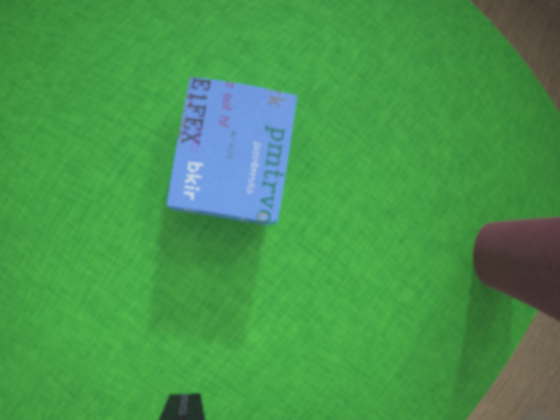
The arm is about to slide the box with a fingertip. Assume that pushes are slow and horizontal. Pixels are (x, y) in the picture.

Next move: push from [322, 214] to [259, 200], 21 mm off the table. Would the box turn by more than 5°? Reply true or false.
true
